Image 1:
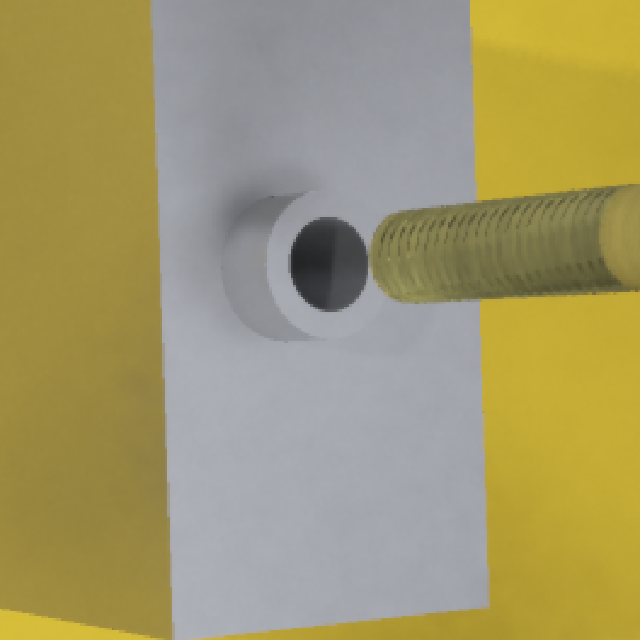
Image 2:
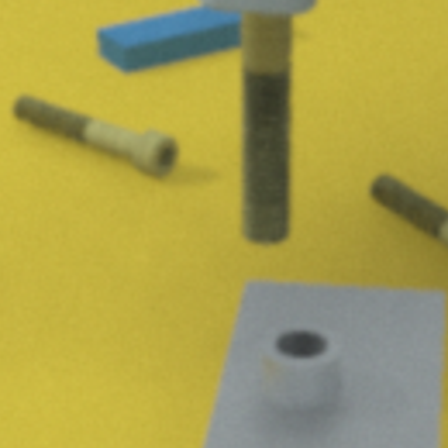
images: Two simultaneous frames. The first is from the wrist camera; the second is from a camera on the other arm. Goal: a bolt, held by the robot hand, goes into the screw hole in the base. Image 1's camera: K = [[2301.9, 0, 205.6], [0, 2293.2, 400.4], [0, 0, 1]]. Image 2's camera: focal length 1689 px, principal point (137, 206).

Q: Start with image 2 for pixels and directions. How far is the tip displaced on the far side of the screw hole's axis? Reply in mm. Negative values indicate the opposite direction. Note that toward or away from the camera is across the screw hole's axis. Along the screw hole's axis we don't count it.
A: 0
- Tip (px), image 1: (405, 257)
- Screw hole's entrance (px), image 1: (329, 264)
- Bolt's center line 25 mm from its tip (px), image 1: (601, 240)
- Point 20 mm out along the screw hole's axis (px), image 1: (459, 252)
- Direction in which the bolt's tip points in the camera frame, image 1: [-0.51, 0.00, 0.86]
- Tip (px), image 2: (266, 234)
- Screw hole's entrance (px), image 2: (301, 344)
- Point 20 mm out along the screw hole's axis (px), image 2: (302, 237)
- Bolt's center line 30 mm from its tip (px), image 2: (266, 61)
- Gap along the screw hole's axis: 20 mm
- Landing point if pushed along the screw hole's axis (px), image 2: (265, 343)
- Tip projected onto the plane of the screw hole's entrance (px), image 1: (276, 268)
